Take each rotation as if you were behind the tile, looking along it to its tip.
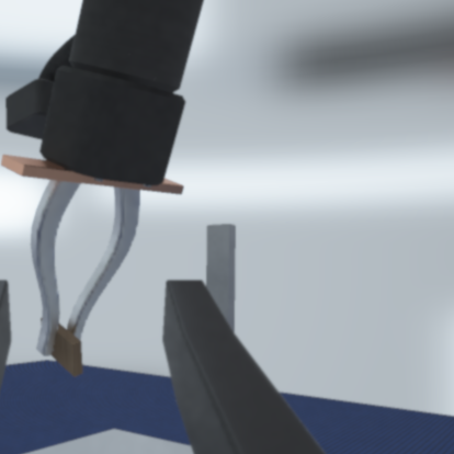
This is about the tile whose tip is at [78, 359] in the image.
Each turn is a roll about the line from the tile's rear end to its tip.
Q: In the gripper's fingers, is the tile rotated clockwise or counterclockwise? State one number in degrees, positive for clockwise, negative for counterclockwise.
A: 18.9
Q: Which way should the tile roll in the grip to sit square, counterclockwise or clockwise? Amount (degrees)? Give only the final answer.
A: Counterclockwise, 18.9°
